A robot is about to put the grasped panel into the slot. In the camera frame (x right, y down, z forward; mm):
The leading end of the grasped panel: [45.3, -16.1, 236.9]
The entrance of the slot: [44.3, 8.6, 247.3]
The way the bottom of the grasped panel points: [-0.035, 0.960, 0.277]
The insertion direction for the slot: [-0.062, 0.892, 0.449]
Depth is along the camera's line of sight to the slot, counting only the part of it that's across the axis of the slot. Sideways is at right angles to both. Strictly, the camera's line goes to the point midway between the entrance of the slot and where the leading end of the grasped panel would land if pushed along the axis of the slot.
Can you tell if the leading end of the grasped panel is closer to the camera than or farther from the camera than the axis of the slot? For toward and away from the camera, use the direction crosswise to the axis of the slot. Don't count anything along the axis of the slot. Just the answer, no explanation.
farther
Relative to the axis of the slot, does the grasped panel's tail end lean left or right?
left
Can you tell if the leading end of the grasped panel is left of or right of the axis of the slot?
left
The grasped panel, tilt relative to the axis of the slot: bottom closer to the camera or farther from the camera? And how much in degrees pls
closer, 10°
